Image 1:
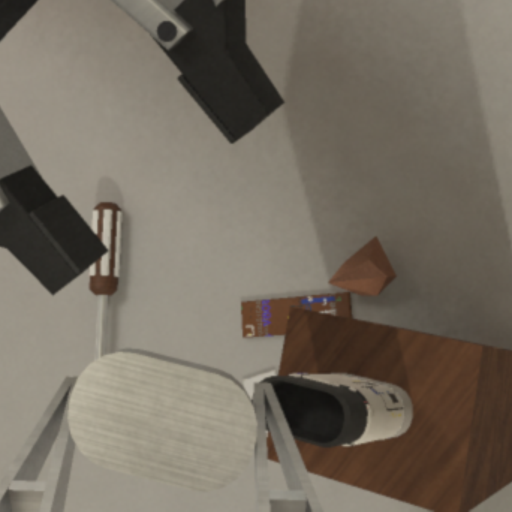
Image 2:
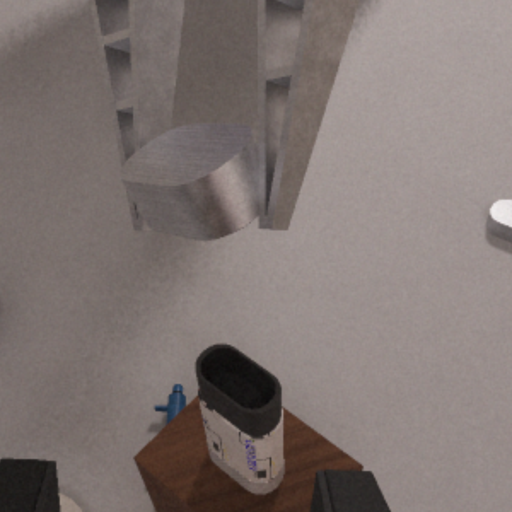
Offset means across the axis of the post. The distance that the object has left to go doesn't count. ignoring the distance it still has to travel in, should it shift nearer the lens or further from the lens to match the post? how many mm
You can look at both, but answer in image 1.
further from the lens, 1 mm
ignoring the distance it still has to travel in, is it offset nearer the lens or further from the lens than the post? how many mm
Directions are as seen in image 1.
nearer the lens, 1 mm
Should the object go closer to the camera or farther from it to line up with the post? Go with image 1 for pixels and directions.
Farther
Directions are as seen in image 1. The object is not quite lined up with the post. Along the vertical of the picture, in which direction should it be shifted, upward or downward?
Downward
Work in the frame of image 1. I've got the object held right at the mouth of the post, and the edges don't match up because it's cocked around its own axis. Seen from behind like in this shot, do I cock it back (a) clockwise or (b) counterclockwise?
b
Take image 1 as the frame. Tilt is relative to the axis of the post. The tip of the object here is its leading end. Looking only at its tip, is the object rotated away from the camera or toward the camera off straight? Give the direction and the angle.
Away from the camera, 27°
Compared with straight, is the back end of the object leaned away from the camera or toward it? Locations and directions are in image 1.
Toward the camera
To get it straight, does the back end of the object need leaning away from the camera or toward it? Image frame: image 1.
Away from the camera
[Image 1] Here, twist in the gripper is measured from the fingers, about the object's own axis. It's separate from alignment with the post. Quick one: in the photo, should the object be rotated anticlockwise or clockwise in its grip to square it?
It should be rotated anticlockwise in its grip.
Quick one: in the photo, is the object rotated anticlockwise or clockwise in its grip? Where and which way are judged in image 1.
It's rotated clockwise in its grip.
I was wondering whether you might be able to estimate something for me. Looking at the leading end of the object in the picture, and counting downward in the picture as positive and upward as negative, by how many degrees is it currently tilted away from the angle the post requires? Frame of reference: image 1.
-7°
